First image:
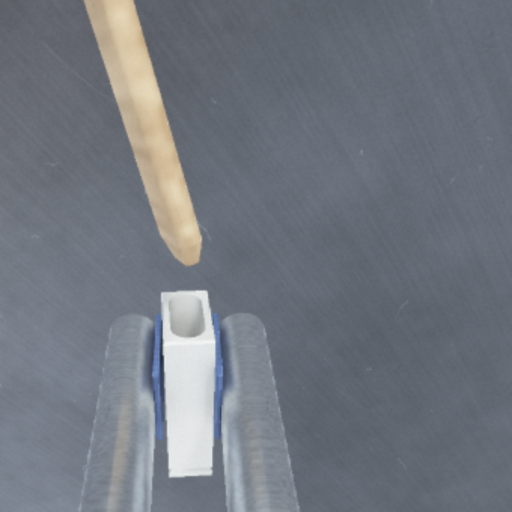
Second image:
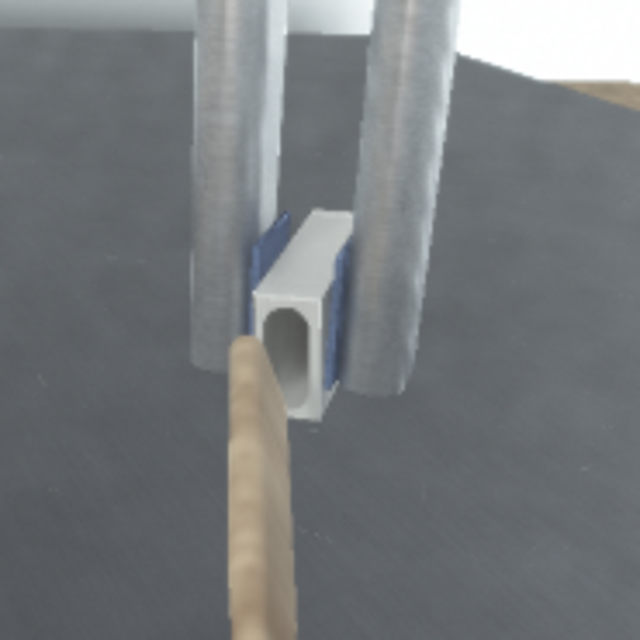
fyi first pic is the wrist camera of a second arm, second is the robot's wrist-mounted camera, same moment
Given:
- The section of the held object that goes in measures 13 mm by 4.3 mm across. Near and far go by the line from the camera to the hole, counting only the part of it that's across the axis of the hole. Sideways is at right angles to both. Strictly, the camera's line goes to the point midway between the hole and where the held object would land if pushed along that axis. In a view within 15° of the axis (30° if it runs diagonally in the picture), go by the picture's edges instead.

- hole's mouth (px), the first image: (186, 314)
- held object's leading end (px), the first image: (186, 258)
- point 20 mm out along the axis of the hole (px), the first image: (185, 221)
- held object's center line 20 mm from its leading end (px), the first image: (150, 140)
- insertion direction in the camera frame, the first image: [0.01, 0.79, 0.61]
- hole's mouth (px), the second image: (286, 360)
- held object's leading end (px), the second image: (258, 362)
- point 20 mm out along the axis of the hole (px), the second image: (250, 420)
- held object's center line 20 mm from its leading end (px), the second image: (260, 452)
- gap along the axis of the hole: 16 mm
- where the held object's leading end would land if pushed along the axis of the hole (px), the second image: (287, 316)
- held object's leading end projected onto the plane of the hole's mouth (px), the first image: (187, 334)
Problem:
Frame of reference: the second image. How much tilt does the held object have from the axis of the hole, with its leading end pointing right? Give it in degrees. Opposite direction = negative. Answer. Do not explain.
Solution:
-17.3
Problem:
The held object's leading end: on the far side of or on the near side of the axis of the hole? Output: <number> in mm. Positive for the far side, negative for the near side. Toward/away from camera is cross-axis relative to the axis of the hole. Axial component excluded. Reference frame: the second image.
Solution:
-6
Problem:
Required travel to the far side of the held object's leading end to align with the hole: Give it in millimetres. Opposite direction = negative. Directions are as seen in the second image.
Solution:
6
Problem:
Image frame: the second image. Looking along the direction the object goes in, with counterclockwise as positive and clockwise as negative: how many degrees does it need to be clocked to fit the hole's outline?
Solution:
-17.9°
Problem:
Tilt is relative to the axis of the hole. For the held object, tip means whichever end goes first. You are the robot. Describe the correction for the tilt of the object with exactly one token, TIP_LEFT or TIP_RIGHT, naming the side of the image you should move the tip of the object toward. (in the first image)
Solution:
TIP_LEFT
